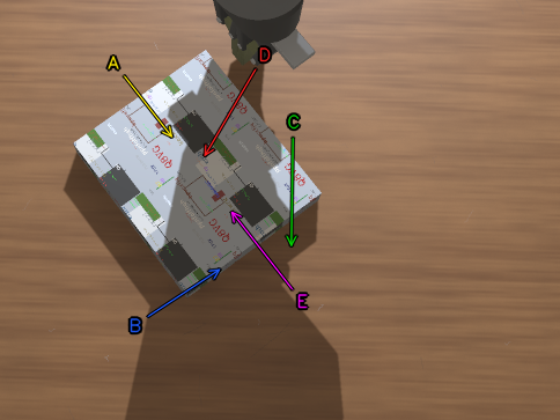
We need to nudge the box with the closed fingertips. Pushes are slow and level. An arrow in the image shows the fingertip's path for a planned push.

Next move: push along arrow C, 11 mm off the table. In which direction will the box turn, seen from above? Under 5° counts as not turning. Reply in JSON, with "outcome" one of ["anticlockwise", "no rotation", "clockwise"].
{"outcome": "clockwise"}
